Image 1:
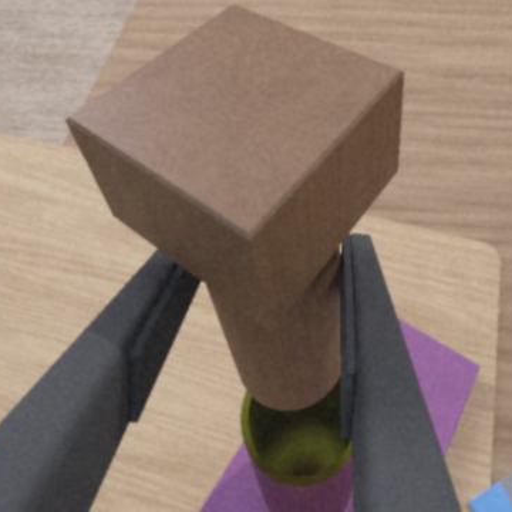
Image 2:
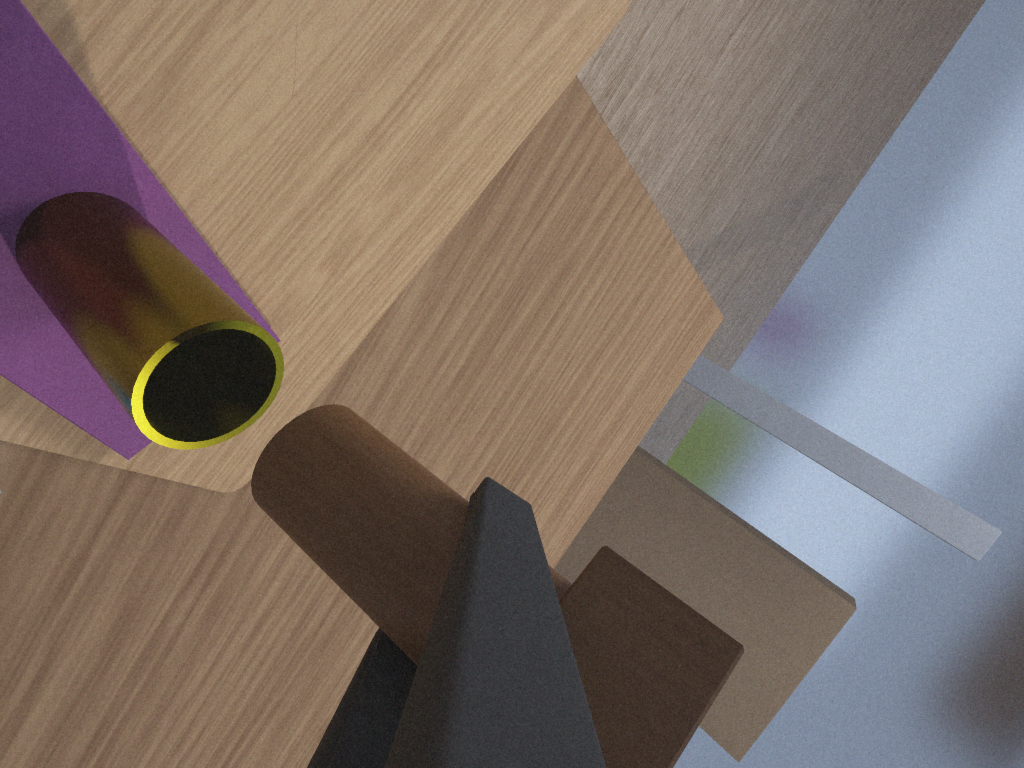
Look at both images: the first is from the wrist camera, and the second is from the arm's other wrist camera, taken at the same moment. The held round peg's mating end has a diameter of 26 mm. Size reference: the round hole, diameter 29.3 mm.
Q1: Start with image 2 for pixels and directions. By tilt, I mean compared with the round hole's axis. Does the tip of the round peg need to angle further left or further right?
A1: Further right

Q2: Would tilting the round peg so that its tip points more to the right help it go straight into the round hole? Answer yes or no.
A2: yes

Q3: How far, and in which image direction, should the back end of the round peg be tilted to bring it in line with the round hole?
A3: 4° to the left

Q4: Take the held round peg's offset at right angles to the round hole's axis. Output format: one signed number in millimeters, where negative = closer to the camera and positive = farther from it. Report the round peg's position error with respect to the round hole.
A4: 2.7

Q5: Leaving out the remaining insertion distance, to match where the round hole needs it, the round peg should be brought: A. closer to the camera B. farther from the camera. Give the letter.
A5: A

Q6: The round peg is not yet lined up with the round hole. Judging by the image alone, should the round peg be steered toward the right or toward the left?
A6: Toward the left

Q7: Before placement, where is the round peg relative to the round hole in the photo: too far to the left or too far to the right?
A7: It's too far to the right.
